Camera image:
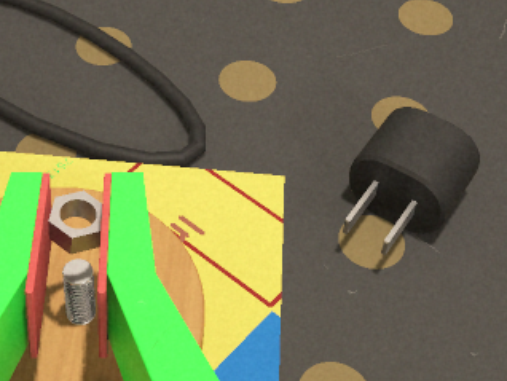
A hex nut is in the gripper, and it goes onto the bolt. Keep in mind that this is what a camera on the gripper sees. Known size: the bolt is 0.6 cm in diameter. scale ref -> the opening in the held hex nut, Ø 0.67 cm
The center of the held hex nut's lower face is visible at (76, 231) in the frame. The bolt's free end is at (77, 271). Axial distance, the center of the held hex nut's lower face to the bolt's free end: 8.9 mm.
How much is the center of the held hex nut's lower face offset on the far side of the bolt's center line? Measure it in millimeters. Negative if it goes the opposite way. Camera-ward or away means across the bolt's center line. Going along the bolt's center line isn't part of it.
3
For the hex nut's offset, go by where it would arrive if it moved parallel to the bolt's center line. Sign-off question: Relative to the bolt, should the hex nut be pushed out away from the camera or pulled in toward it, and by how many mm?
In toward the camera, 3 mm
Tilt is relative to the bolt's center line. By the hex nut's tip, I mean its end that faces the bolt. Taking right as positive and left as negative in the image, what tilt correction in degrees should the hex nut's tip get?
6.5°
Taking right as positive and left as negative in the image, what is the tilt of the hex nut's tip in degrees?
-6.5°
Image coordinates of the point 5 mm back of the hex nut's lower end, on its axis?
(78, 214)
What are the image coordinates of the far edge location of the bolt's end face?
(76, 258)
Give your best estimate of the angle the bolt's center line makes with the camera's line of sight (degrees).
34.4 deg
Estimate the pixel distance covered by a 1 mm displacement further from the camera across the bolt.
4.5
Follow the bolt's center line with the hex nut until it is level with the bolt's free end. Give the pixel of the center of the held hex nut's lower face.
(78, 259)
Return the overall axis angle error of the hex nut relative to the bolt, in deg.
6.5 deg
